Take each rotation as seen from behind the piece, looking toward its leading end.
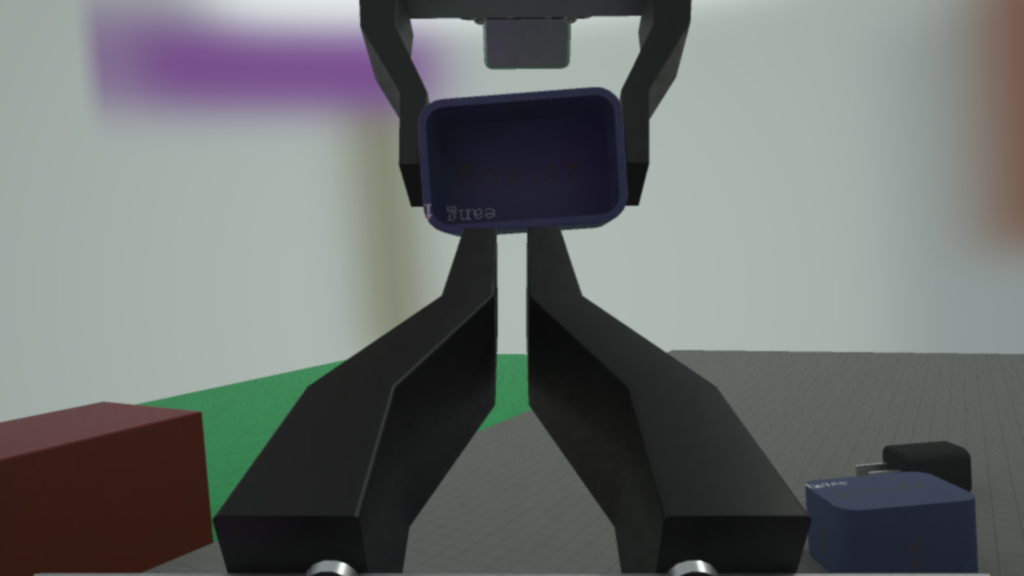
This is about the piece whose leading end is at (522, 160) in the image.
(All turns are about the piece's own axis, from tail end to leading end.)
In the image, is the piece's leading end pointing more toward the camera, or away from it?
Toward
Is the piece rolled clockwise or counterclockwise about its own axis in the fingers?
Clockwise
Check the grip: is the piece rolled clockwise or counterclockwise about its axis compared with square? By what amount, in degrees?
3.7 degrees clockwise
